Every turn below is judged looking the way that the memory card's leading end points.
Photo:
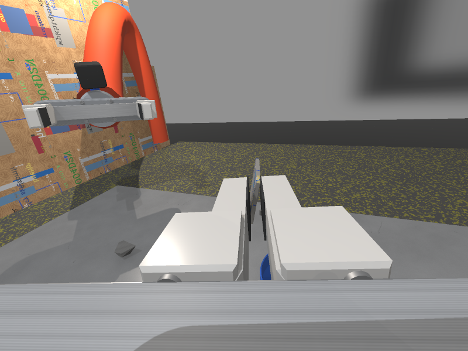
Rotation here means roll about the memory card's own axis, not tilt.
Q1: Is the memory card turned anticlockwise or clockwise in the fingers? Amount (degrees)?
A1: clockwise, 11°
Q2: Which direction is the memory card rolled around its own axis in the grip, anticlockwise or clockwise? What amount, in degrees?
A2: clockwise, 11°
